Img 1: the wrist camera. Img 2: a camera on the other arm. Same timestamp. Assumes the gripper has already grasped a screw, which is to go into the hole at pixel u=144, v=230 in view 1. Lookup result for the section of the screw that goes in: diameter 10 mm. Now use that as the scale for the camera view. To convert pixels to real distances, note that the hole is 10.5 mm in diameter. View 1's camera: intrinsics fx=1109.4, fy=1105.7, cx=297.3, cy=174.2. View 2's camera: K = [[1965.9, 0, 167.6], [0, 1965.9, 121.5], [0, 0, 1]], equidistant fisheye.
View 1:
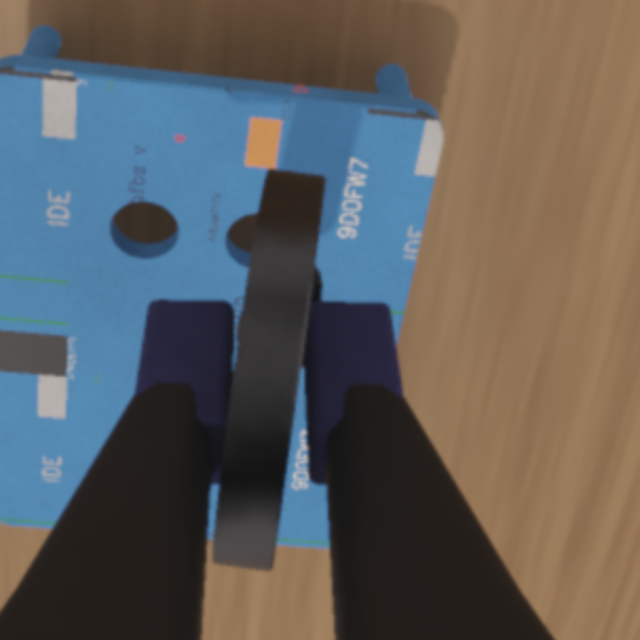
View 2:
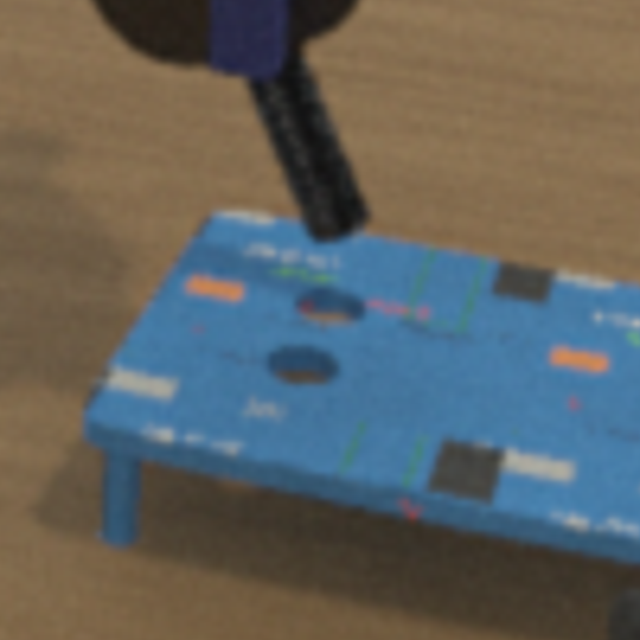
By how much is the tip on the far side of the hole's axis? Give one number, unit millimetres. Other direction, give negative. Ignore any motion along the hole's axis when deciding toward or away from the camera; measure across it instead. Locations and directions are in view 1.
0.0
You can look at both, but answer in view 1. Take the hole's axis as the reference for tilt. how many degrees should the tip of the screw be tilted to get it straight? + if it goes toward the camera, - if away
+25°
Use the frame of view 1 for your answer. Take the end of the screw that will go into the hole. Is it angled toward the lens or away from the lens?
Away from the lens
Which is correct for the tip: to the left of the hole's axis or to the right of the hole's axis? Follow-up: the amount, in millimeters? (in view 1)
21.6 mm right
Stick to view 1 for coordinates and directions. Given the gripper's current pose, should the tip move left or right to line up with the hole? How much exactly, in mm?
21.6 mm left
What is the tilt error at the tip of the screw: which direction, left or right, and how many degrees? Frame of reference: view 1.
Right, 5°
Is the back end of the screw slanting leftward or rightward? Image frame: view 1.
It slants leftward.
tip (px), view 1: (288, 283)
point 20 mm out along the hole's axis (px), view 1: (130, 312)
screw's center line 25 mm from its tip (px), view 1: (280, 323)
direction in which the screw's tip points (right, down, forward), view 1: [0.03, -0.10, 0.99]
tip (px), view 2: (340, 226)
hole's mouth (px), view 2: (302, 365)
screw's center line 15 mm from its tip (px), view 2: (304, 139)
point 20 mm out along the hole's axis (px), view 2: (316, 237)
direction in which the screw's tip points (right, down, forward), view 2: [0.38, 0.85, 0.37]
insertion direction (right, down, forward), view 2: [-0.06, 0.91, 0.42]
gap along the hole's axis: 11.0 mm
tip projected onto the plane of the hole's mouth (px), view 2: (332, 292)
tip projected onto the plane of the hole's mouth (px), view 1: (287, 240)
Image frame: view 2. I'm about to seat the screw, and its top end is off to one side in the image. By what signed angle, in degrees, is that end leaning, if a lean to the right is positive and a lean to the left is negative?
-25°
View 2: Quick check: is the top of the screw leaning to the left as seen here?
Yes.
